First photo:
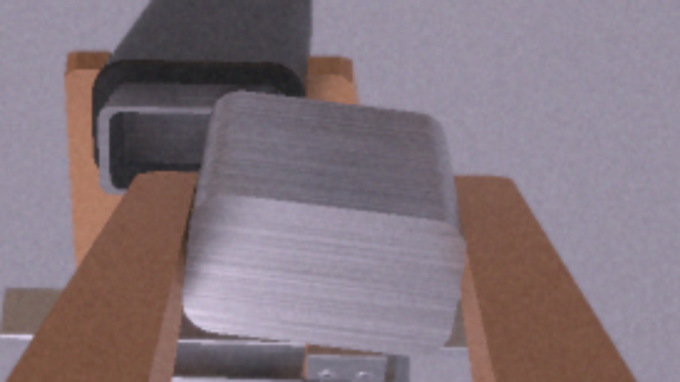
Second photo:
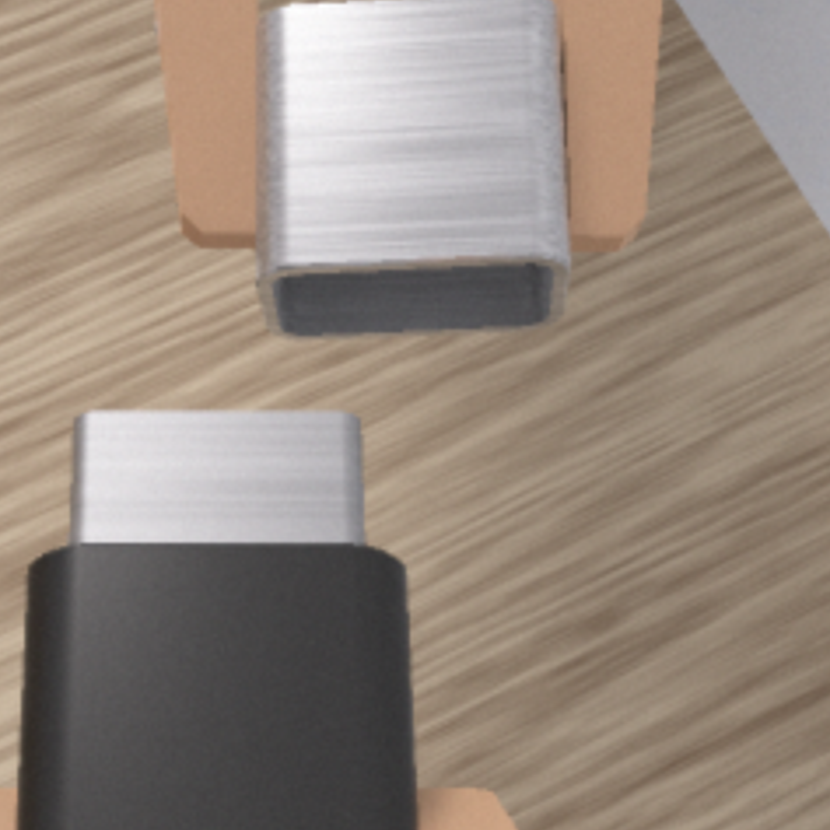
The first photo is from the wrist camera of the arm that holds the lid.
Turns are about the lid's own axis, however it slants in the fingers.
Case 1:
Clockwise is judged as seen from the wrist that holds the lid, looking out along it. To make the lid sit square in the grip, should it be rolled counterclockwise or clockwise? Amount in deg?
7 degrees counterclockwise
